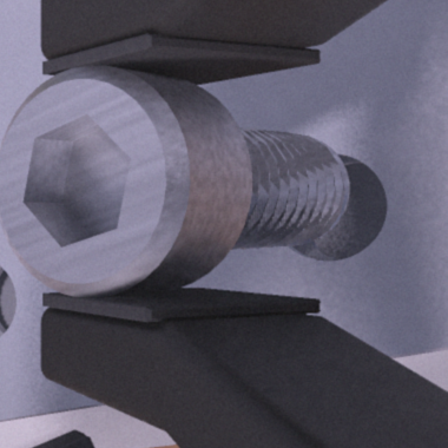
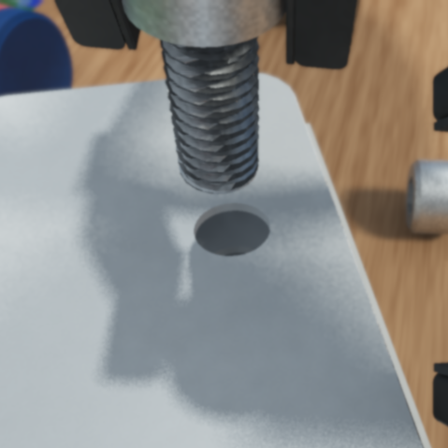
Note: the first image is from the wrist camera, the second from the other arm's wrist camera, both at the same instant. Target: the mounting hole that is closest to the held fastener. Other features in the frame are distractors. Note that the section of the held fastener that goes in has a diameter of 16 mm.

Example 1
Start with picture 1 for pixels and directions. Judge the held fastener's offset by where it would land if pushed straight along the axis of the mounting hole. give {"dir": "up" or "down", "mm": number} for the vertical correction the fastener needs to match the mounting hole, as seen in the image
{"dir": "down", "mm": 1}
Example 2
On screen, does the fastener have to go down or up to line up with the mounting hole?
Down
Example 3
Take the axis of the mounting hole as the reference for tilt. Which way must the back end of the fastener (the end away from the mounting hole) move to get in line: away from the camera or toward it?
Toward it
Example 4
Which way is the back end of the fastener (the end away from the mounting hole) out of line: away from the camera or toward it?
Away from the camera
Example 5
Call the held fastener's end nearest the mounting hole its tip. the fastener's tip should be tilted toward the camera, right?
no
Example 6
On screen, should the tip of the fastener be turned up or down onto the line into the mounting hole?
down
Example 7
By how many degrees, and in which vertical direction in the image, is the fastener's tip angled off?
4.4° up
